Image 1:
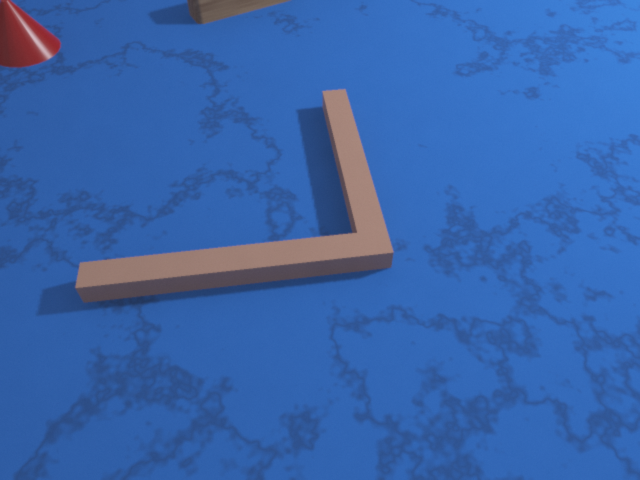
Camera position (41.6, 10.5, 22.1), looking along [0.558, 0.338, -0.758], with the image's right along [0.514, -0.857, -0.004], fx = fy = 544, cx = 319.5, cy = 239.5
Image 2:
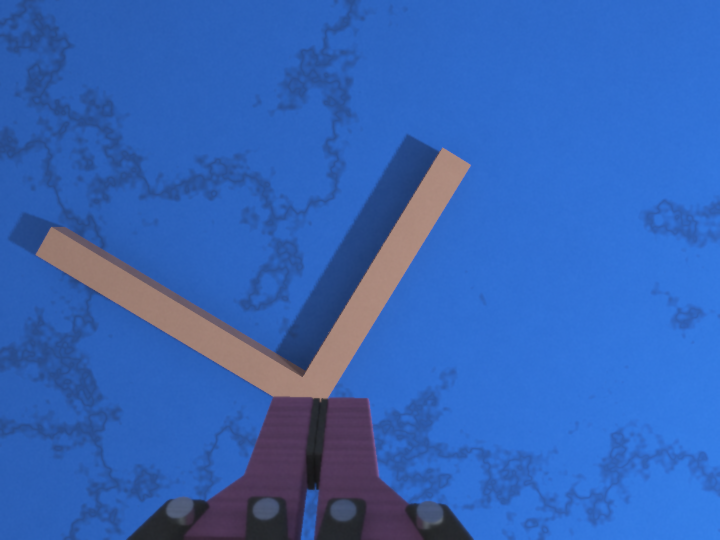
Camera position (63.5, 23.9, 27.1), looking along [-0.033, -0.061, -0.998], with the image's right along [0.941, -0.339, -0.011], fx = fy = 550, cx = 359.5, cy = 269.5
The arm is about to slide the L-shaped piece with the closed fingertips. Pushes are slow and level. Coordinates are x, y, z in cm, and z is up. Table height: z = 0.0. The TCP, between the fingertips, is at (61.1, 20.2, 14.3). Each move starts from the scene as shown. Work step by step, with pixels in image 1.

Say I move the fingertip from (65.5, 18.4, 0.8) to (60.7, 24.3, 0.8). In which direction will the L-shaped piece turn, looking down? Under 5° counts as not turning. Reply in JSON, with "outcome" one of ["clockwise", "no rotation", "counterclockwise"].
Center of mass: (294, 212)
Path: (415, 159) to (286, 171)
Looking along the push, its line passes 3.1 cm right of the center of mass.
Pushing on the right turns it counterclockwise.
Answer: {"outcome": "counterclockwise"}

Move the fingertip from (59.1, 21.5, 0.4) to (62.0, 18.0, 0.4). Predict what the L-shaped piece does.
Center of mass: (294, 212)
Path: (313, 211) to (394, 203)
Looking along the push, its line passes 0.2 cm left of the center of mass.
That leaves almost no lever to turn it.
Answer: It slides along with almost no turn.

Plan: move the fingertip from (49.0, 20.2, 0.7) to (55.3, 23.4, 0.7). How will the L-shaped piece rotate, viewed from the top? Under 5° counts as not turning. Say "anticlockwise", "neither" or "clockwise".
Center of mass: (294, 212)
Path: (217, 362) to (244, 239)
Looking along the push, its line passes 2.4 cm left of the center of mass.
Pushing on the left turns it clockwise.
Answer: clockwise

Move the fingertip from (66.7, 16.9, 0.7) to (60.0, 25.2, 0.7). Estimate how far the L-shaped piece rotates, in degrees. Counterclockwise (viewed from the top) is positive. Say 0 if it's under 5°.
Center of mass: (294, 212)
Path: (446, 158) to (266, 175)
Looking along the push, its line passes 3.1 cm right of the center of mass.
Pushing on the right turns it counterclockwise.
Answer: 27
